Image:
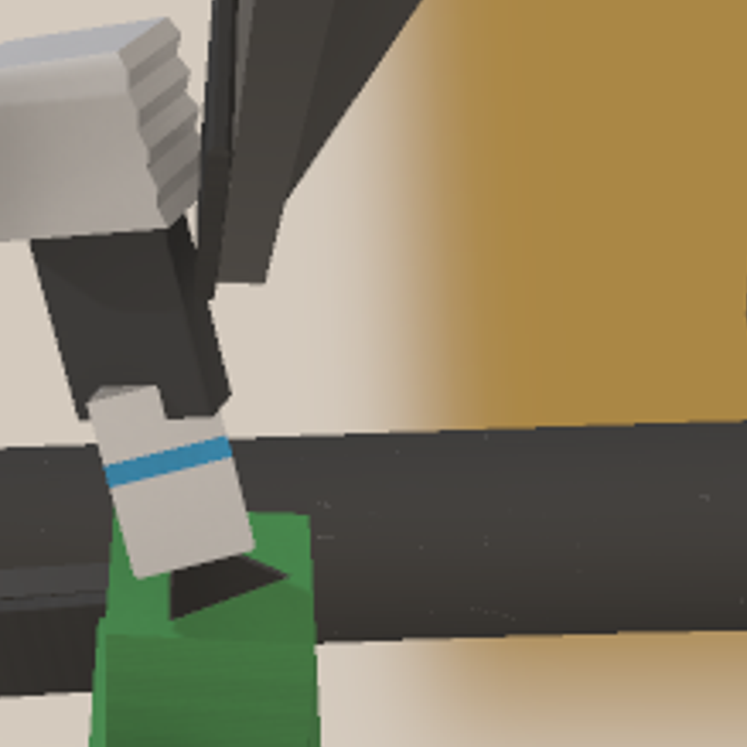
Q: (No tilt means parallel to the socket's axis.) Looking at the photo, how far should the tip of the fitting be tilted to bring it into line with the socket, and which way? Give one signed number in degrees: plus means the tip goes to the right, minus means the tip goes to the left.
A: -15.3°
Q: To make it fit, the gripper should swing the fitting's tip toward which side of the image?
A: Left
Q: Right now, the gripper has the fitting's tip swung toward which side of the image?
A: Right
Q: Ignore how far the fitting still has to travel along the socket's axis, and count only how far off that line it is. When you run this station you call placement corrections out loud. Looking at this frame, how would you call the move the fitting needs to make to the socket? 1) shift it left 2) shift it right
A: 2
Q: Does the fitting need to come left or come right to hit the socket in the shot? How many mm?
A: Right, 1.6 mm
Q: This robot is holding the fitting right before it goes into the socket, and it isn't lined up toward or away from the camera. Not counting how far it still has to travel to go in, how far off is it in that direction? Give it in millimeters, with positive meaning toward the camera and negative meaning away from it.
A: +1.0 mm
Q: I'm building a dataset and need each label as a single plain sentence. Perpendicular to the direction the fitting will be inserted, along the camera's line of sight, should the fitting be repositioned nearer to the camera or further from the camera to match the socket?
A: It should be repositioned further from the camera.
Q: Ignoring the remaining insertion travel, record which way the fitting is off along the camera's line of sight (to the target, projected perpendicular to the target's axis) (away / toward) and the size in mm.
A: Toward, 1.0 mm
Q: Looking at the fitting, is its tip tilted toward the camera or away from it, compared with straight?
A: toward
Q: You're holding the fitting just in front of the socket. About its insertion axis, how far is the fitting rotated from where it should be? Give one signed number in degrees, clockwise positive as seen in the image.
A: +21.3°
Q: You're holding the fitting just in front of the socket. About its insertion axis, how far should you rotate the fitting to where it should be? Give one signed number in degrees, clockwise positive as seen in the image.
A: -21.3°
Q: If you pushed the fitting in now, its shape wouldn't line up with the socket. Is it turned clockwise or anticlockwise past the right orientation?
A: It's turned clockwise past it.
